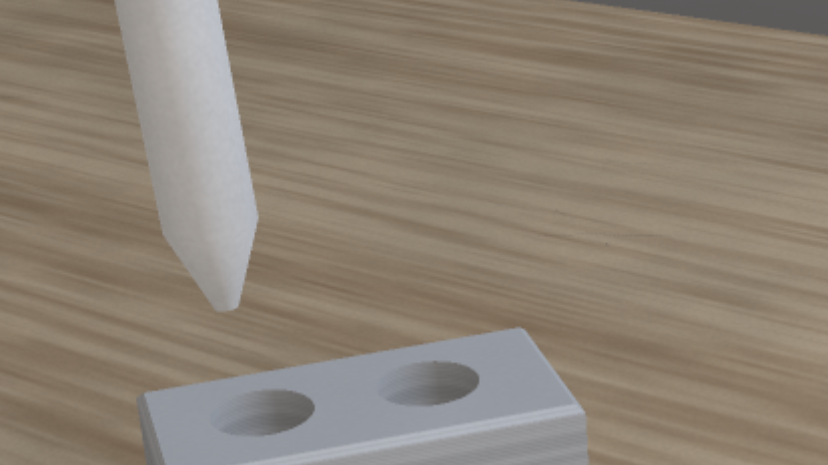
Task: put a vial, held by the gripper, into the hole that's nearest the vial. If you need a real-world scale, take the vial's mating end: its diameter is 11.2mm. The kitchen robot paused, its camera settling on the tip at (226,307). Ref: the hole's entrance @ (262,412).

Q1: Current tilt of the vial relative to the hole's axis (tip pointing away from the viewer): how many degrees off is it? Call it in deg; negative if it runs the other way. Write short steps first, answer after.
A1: Tip at (226,307)
30 mm back along its center line: (177,55)
If it were straight, that would be at (193,59)
The difference has a component of 7.0 px away from the viewer
At about 2.51 px/mm, that's 7.0 / 2.51 = 2.8 mm
Its top leans asin(2.8 / 30) = 5° that way, so its tip points toward the viewer
Answer: -5
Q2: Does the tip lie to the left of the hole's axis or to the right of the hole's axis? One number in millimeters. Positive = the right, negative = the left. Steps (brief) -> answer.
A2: Tip at (226,307), hole at (262,412)
Gap along the axis ≈ 13.3 mm
Pushed straight in, it lands at (240,409)
Its miss has a component of 21.1 px to the left
Scale that way ≈ 8.38 px/mm
Offset = 21.1 / 8.38 = 2.5 mm
Answer: -2.5
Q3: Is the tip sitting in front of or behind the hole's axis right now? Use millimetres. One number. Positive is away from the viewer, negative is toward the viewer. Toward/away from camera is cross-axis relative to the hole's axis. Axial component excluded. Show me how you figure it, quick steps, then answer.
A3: Tip at (226,307), hole at (262,412)
Gap along the axis ≈ 13.3 mm
Pushed straight in, it lands at (240,409)
Its miss has a component of 5.8 px away from the viewer
Scale that way ≈ 3.57 px/mm
Offset = 5.8 / 3.57 = 1.6 mm
Answer: 1.6
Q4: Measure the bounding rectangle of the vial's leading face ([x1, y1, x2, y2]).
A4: [215, 303, 238, 311]
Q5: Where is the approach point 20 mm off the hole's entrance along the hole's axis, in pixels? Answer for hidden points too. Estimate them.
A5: (242,256)
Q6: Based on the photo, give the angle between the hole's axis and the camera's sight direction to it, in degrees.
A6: 65
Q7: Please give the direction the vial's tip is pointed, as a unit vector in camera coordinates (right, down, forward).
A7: [0.16, 0.92, 0.37]
